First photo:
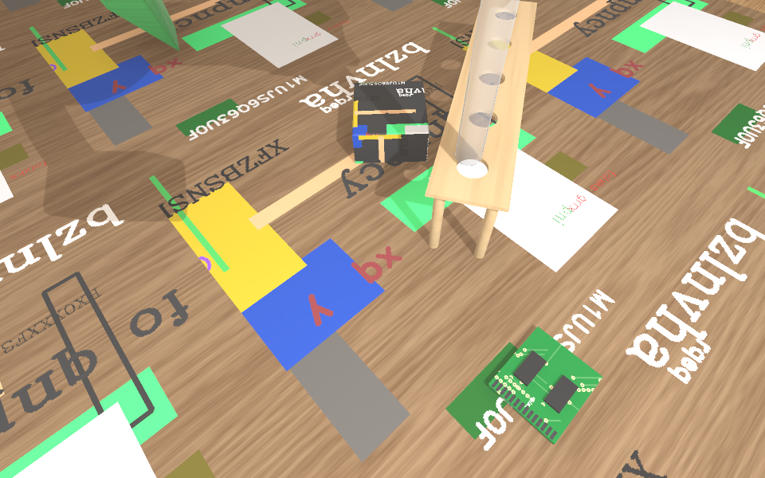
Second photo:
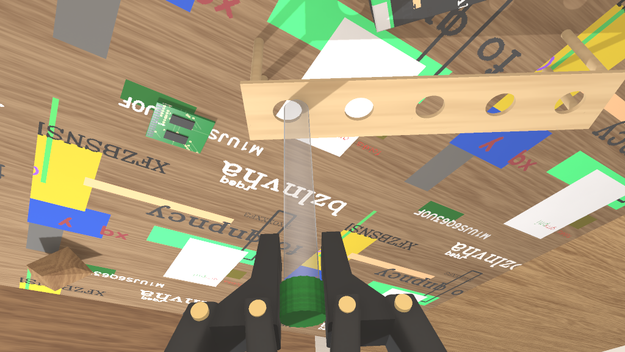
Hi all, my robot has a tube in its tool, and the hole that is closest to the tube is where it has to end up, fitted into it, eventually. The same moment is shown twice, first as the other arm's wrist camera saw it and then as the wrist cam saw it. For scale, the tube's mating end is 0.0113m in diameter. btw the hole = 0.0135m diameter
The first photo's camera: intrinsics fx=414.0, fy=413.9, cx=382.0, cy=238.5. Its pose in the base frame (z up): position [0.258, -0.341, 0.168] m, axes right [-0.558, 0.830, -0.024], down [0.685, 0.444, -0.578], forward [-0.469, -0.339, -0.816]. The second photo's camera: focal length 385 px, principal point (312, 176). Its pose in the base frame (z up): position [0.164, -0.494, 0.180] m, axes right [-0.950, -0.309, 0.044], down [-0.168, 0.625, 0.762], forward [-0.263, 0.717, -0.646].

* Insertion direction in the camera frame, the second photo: [-0.04, -0.76, 0.65]
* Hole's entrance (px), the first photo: (472, 166)
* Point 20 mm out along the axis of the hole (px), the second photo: (287, 142)
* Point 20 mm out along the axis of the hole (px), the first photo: (480, 129)
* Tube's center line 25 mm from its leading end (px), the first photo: (478, 108)
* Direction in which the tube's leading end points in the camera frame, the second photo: [-0.05, -0.77, 0.64]
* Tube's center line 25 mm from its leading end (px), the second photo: (297, 148)
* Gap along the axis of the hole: 1 mm

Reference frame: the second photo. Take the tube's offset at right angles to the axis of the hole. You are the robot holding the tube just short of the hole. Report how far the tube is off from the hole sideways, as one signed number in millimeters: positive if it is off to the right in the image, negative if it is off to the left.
+4 mm

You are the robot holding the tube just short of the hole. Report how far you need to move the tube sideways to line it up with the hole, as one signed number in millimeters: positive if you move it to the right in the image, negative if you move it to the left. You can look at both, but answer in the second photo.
-4 mm
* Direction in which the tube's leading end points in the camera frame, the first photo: [0.02, 0.58, 0.81]
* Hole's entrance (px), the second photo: (287, 111)
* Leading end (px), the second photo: (296, 108)

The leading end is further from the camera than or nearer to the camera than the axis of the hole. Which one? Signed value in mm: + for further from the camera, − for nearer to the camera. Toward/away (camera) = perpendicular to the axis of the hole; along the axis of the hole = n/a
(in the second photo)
-3
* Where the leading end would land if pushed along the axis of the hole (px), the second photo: (296, 106)
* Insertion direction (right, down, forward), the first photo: [0.02, 0.58, 0.82]
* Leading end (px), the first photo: (468, 157)
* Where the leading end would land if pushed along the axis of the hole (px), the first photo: (467, 159)
